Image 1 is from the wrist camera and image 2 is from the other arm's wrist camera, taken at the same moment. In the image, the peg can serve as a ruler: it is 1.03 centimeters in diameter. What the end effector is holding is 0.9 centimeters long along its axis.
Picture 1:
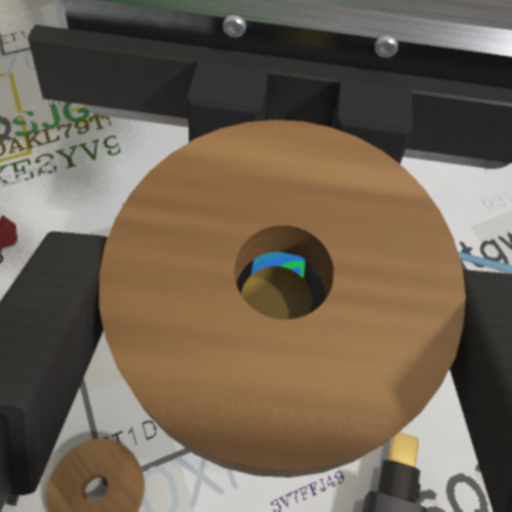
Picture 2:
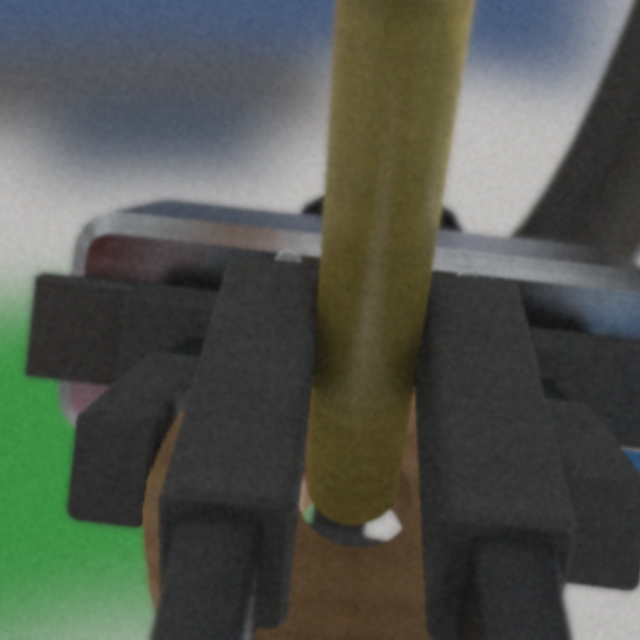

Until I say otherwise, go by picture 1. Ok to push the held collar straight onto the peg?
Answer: Yes. It's lined up and straight, so guide it straight on.
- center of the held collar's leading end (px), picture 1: (280, 294)
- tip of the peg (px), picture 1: (276, 299)
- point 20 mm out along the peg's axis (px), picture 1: (285, 243)
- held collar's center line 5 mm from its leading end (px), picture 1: (282, 282)
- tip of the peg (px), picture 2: (352, 483)
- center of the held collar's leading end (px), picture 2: (355, 493)
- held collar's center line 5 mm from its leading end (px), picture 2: (352, 519)
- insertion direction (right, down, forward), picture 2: [0.06, -0.81, -0.58]
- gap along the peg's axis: 0.0016 m
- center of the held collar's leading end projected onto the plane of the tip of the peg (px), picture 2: (356, 485)
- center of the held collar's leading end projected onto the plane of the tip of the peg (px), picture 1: (279, 298)

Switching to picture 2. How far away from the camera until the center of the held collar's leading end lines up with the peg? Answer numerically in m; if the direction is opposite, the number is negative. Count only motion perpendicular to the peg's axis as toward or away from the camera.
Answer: 0.0002
